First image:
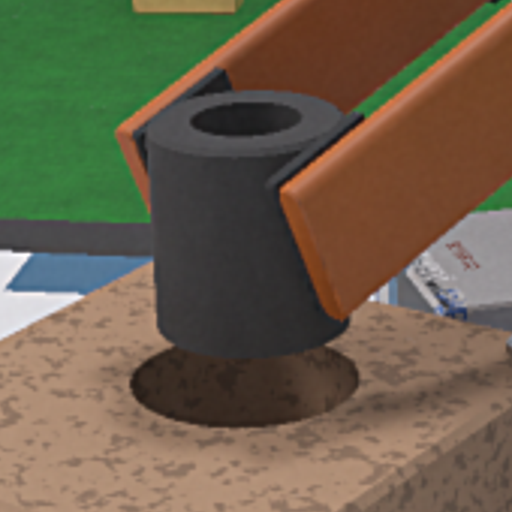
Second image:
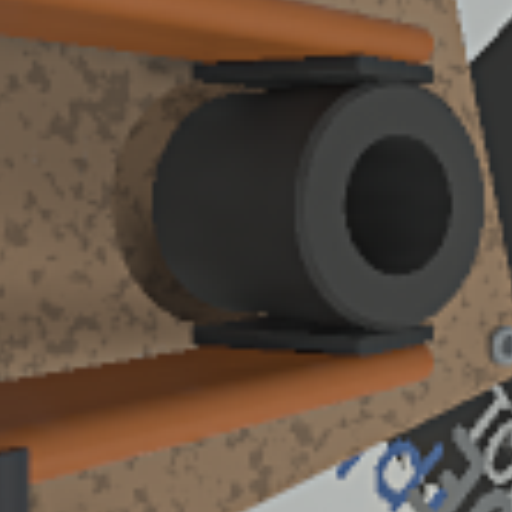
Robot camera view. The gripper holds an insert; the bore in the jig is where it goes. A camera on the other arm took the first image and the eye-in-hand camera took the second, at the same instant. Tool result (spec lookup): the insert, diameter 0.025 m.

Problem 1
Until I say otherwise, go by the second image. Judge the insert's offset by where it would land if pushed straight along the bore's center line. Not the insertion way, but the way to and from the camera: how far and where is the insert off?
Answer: 2 mm too close to the camera
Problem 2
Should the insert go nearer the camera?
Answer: No
